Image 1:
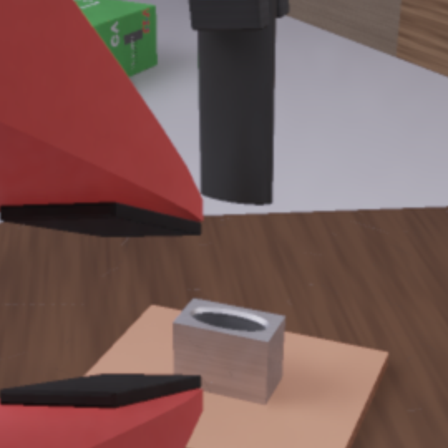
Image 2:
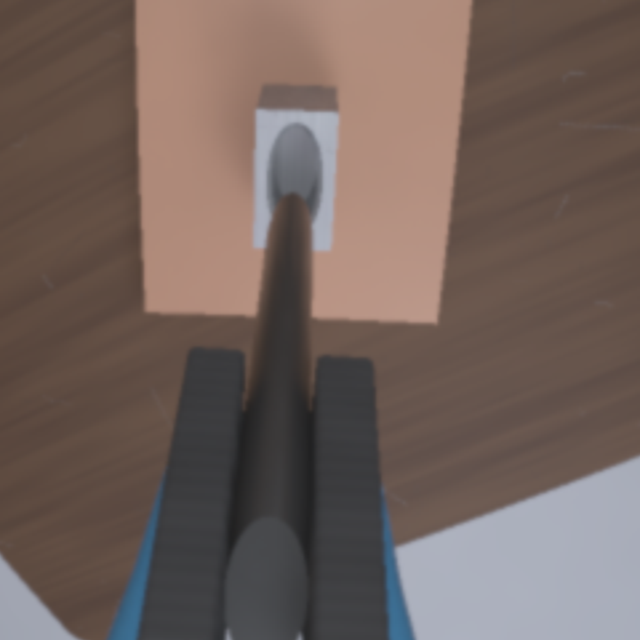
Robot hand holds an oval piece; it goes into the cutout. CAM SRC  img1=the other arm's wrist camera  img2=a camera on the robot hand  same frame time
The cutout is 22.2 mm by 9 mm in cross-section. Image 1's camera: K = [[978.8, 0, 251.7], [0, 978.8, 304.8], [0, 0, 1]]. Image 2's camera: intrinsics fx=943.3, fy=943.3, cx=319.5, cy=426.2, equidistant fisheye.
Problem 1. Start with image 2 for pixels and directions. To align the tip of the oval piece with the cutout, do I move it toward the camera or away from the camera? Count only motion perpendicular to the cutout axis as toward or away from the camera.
Away
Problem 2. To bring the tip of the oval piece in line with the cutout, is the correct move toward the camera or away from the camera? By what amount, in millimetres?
Away, 1.4 mm
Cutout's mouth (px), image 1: (229, 319)
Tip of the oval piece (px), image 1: (236, 197)
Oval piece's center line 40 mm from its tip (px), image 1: (236, 48)
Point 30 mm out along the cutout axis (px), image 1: (231, 223)
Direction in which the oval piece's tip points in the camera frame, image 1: [-0.01, 0.88, 0.48]
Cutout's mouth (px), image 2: (294, 182)
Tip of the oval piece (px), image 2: (288, 253)
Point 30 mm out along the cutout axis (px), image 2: (290, 242)
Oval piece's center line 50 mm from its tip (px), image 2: (275, 442)
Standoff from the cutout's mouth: 37.8 mm
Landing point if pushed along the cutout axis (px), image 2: (294, 175)
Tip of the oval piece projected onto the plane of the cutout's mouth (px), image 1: (233, 320)
